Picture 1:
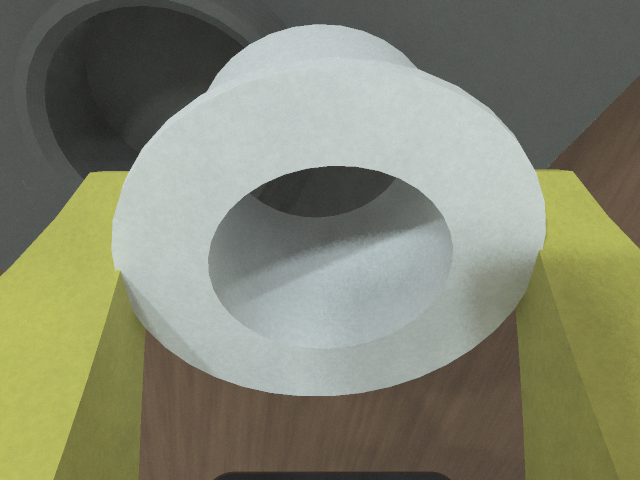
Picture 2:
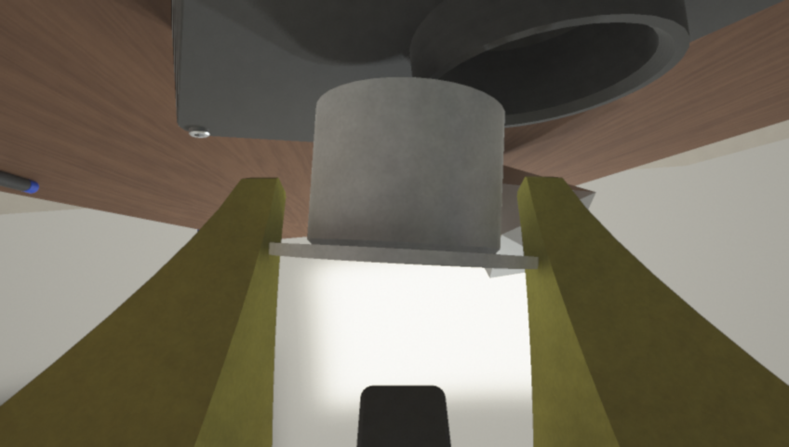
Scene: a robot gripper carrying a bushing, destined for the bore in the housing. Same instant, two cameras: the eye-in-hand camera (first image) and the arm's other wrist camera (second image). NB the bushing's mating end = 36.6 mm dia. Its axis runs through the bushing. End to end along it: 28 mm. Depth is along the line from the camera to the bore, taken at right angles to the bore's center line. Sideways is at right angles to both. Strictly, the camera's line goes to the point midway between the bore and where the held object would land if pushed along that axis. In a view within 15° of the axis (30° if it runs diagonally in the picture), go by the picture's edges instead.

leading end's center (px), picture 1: (318, 143)
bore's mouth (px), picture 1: (164, 137)
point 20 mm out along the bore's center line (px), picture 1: (121, 211)
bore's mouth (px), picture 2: (537, 89)
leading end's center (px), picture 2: (409, 118)
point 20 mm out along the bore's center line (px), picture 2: (549, 190)
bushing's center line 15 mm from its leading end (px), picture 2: (405, 192)
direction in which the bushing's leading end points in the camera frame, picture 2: [0.05, -1.00, 0.07]
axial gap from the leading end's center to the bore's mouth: 2.8 mm
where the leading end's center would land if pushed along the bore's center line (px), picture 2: (408, 104)
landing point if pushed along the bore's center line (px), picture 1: (320, 134)
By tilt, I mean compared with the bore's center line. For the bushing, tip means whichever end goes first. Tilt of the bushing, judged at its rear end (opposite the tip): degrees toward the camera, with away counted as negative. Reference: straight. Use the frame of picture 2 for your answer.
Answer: 2°
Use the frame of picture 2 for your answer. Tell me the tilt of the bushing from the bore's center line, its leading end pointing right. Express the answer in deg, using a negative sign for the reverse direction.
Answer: 8
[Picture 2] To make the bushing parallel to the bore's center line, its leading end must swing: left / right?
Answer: left
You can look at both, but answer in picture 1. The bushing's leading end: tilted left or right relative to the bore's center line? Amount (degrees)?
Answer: 8° left
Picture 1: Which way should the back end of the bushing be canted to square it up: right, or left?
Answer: It should be canted left.
